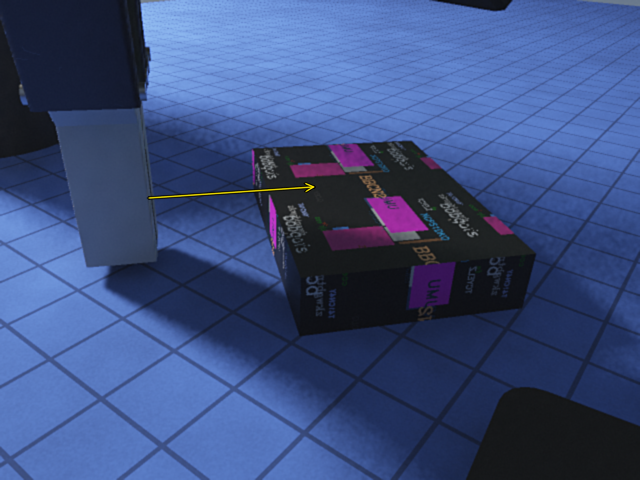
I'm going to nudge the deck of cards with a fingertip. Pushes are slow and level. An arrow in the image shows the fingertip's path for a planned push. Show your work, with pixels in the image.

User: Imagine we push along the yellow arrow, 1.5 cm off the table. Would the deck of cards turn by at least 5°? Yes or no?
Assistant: Center of mass: (367, 216)
Path: (148, 198) to (313, 186)
Looking along the push, its line passes 1.6 cm left of the center of mass.
Pushing on the left turns it clockwise.
Answer: Yes
